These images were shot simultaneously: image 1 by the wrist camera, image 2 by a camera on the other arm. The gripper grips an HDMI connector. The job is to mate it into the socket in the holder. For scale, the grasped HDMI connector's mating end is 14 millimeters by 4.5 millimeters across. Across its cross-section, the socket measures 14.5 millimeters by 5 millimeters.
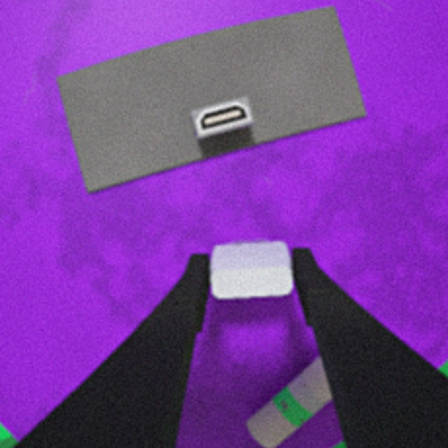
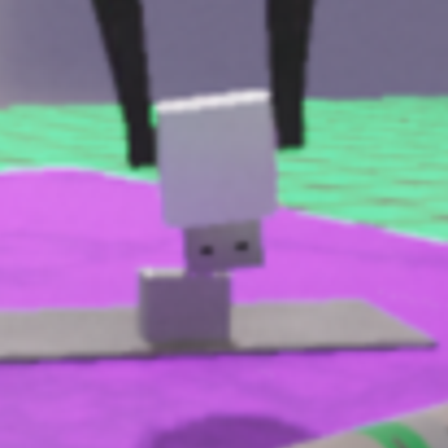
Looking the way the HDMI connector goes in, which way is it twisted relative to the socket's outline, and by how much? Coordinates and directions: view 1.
Clockwise, 11°
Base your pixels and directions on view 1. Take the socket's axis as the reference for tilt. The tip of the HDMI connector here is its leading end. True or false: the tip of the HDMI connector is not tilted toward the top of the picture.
False
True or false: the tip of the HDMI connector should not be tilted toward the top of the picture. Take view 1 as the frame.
True
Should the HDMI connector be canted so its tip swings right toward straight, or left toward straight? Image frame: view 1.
Left
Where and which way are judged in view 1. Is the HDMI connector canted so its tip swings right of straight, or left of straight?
Right
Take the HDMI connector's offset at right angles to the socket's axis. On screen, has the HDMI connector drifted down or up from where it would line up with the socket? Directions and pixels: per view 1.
Down
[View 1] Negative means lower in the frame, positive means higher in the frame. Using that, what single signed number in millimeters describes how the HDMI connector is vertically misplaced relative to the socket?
-38.5 mm
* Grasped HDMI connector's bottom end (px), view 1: (249, 246)
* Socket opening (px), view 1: (222, 116)
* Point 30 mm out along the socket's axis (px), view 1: (232, 104)
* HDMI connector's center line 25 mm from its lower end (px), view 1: (251, 277)
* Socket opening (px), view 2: (185, 271)
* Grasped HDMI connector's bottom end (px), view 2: (224, 269)
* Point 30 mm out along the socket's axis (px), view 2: (190, 118)
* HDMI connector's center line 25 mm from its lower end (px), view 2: (213, 123)
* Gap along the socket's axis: 7.8 mm
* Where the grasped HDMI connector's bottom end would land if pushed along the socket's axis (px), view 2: (222, 312)
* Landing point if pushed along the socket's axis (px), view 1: (246, 241)
